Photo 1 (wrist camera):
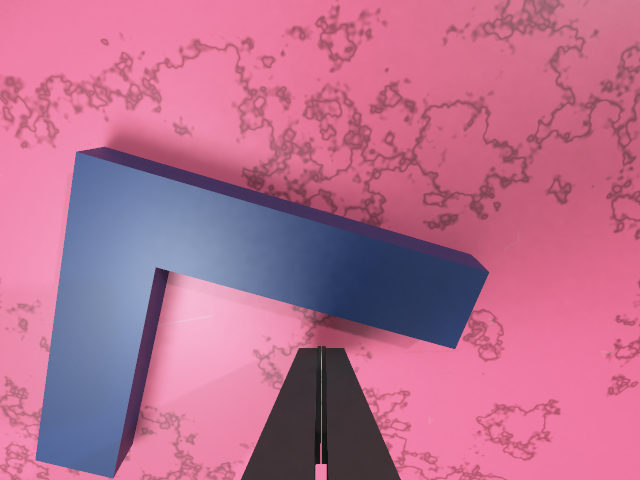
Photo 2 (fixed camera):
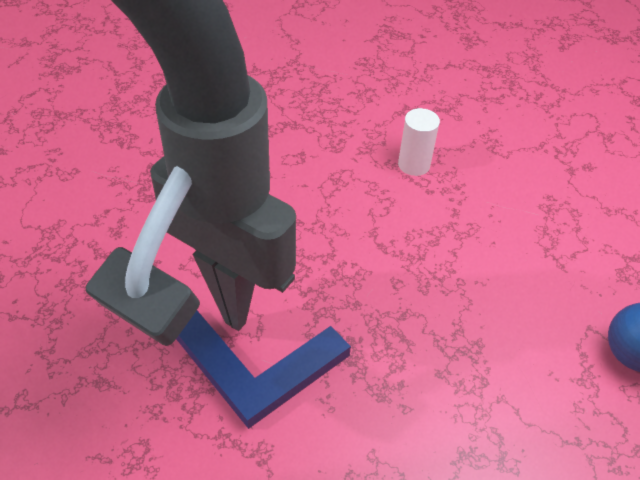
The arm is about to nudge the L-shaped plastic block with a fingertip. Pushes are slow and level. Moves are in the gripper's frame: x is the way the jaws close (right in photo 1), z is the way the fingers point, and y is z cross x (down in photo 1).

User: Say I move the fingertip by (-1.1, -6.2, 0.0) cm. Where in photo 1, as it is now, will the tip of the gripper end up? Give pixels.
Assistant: (282, 166)

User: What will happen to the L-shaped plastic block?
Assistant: It slides, and turns counterclockwise by about 35° (seen from above).
